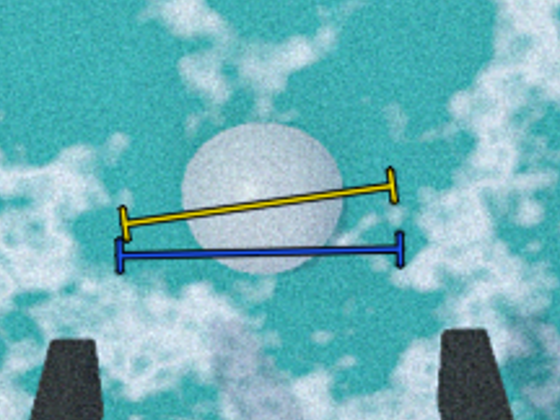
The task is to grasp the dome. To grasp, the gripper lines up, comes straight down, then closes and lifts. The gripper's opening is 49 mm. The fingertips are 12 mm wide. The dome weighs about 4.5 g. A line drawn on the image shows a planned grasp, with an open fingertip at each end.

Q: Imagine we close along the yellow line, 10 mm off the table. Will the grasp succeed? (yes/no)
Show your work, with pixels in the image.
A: Open fingertips: [124, 223] and [392, 186]
Way in: clear.
The fingers overlap it by 5 mm from their tips.
They meet a corner or a slope.
That's too steep for friction to hold.
Answer: no
